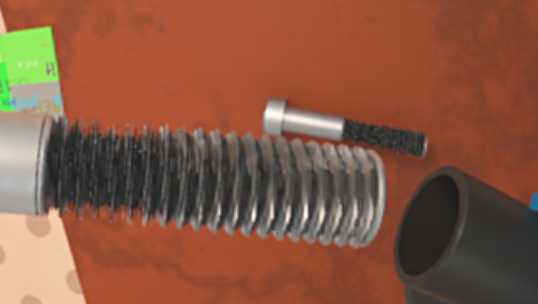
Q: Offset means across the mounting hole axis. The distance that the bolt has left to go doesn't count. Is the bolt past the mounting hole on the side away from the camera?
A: Yes
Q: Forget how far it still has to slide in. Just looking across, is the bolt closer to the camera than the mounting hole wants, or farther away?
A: farther away
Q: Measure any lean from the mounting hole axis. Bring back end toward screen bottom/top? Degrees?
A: Toward screen top, 15.0°
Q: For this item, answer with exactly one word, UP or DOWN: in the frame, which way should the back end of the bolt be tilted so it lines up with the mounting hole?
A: UP
